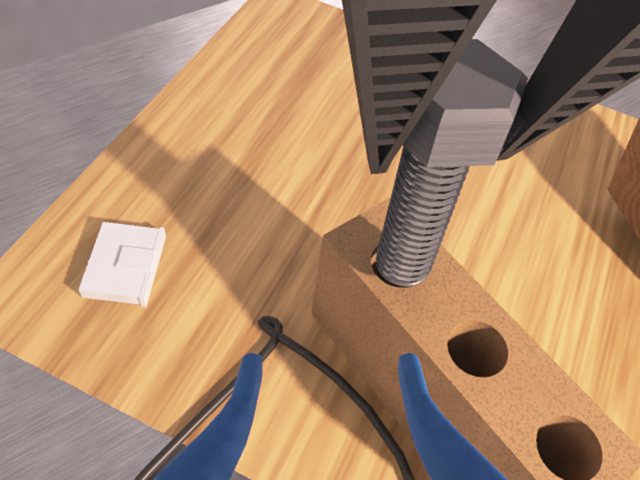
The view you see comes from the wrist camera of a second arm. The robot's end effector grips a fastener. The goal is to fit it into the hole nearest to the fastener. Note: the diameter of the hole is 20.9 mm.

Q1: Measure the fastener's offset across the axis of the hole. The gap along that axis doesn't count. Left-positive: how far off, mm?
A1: -1 mm
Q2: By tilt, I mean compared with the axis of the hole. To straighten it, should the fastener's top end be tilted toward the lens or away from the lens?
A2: Toward the lens, 2.9 degrees.
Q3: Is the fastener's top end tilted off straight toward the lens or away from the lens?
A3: Away from the lens, 2.9 degrees.
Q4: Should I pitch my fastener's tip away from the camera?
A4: Yes.
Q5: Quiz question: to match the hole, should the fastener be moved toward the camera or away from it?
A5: Away from it
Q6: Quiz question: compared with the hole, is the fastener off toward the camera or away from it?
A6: Toward it
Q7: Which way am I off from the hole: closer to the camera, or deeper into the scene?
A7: Closer to the camera.
